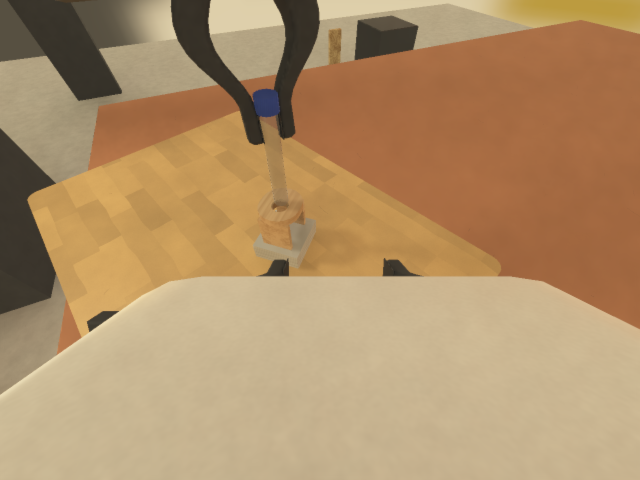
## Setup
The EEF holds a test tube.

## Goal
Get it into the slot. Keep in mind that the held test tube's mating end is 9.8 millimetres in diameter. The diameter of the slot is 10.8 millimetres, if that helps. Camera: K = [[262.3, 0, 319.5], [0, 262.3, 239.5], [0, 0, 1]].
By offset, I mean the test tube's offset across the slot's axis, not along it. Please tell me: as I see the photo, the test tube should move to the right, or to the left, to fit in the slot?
To the left
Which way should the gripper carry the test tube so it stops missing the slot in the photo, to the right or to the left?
It should carry it to the left.
